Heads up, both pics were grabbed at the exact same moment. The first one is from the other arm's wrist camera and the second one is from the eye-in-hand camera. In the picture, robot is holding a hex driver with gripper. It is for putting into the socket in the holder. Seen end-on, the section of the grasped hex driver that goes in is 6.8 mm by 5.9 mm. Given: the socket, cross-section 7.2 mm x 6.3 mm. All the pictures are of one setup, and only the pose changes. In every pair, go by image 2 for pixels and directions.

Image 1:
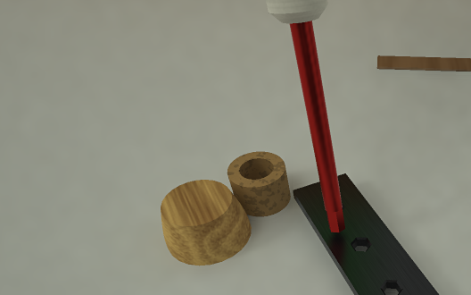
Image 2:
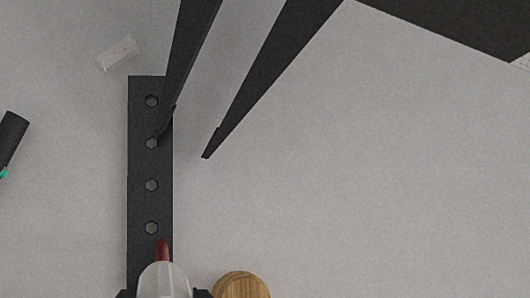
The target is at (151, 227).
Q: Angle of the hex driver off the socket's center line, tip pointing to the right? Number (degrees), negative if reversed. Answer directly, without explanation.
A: 0

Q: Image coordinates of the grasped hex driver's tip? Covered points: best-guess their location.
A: (161, 244)

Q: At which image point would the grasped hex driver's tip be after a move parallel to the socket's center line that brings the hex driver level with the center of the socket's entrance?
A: (161, 244)

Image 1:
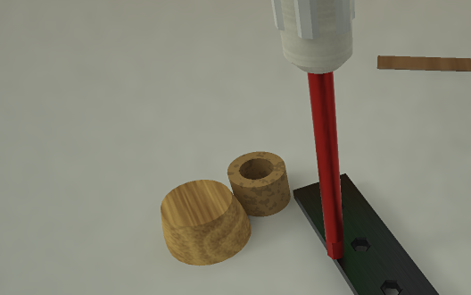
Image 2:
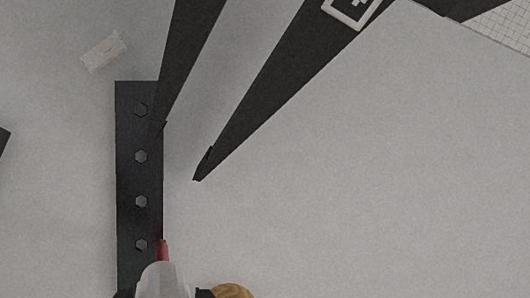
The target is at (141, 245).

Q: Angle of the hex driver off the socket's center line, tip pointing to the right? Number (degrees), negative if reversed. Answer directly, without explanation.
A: 0

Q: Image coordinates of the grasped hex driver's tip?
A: (161, 244)

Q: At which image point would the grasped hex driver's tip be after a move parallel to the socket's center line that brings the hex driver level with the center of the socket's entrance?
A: (161, 243)

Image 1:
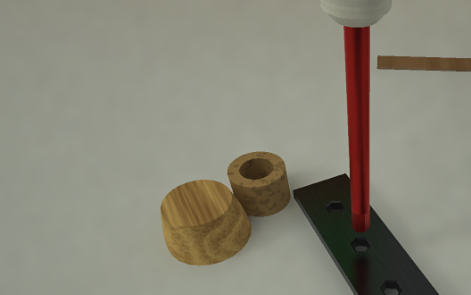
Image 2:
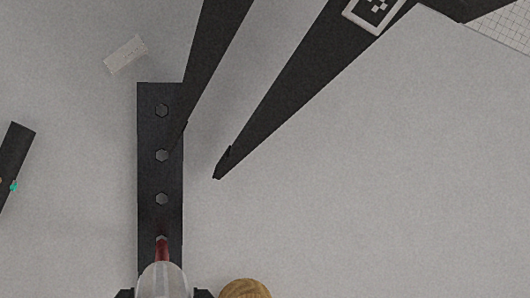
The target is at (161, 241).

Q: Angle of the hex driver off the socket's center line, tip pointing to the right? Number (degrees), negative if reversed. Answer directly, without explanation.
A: 0

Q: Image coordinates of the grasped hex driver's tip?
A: (161, 244)

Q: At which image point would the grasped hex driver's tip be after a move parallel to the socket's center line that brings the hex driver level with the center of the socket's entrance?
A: (161, 241)

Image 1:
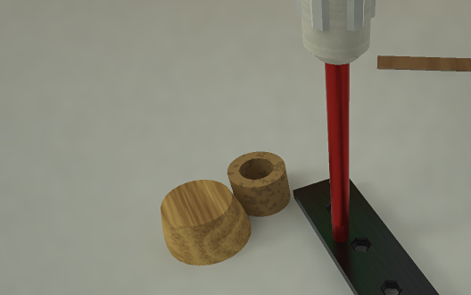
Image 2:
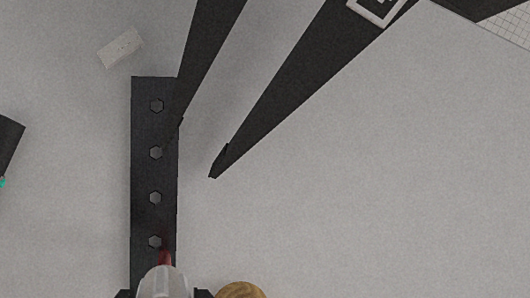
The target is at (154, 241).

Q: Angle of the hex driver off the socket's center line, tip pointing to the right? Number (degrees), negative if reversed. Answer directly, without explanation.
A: +1

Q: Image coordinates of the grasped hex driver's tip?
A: (164, 254)

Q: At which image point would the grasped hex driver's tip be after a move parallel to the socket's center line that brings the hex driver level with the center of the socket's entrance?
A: (164, 254)

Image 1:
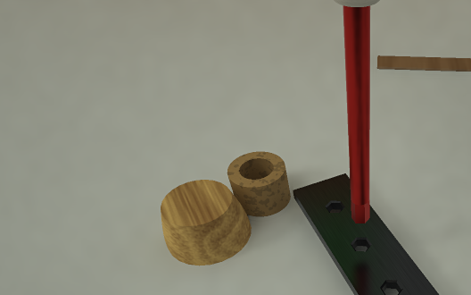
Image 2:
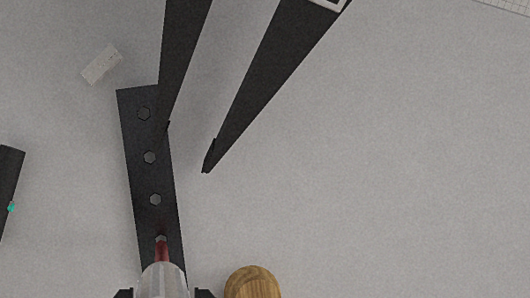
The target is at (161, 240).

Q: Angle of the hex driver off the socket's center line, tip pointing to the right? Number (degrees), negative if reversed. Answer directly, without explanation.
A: 0

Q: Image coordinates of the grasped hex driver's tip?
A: (161, 245)

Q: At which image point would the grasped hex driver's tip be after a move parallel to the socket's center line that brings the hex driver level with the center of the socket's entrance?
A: (161, 240)
